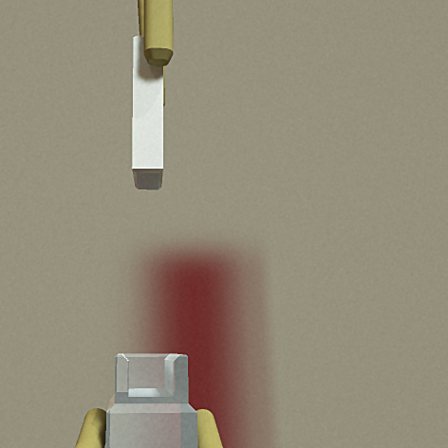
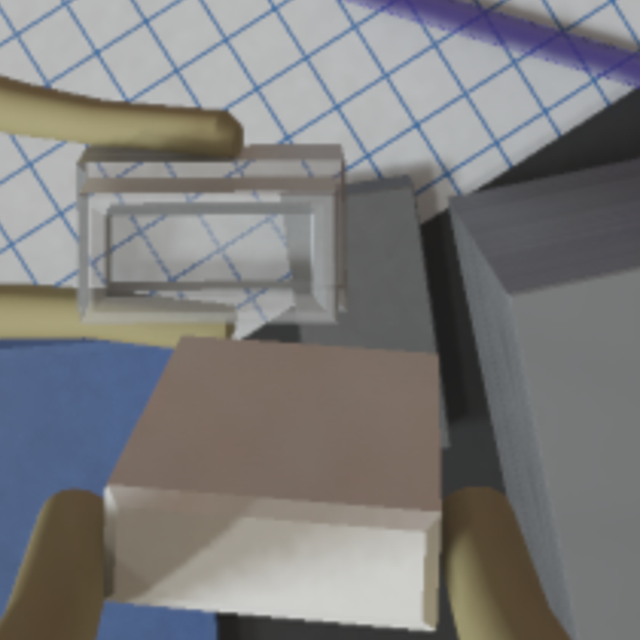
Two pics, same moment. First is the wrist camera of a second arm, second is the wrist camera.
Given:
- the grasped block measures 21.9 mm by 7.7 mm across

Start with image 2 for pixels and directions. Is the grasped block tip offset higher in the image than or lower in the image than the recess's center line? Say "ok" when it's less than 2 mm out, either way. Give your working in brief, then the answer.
Leading end at [307, 385], recess at [208, 258]
Gap along the axis ≈ 44.6 mm
Pushed straight in, it lands at [298, 260]
Its miss has a component of 1.3 px down in the image
Scale that way ≈ 8.94 px/mm
Offset = 1.3 / 8.94 = 0.1 mm
=> ok

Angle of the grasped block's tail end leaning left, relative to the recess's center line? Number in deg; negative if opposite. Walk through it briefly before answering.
Leading end at [307, 385]
30 mm back along its center line: [277, 523]
If it were straight, that would be at [317, 524]
The difference has a component of 40.6 px left
At about 14.64 px/mm, that's 40.6 / 14.64 = 2.8 mm
Its tail end leans asin(2.8 / 30) = 5° that way, so its leading end points right
=> 5

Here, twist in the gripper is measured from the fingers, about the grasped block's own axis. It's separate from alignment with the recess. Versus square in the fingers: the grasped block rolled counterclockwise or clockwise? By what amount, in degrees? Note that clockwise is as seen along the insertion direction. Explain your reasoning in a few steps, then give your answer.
Across its leading end, its midline runs from [192, 376] to [424, 394]
Square in the fingers, that would run from [192, 383] to [424, 388]
So it's rolled about 3° clockwise
=> clockwise, 3 degrees

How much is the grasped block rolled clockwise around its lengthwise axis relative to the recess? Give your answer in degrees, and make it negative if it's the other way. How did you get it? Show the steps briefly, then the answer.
Across its leading end, its midline runs from [192, 376] to [424, 394]
Matched to the recess, that would run from [192, 383] to [424, 388]
So it's rolled about 3° clockwise
=> 3

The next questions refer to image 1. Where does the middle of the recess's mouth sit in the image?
[148, 354]

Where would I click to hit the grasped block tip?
[148, 182]

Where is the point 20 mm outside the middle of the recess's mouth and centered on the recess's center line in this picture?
[148, 267]

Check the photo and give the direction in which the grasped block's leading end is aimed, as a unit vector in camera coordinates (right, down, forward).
[0.00, 0.99, -0.15]

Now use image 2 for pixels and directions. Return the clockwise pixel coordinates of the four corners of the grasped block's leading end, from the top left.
[194, 344], [425, 361], [422, 427], [191, 409]

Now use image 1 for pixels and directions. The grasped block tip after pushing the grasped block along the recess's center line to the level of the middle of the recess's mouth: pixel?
[147, 353]
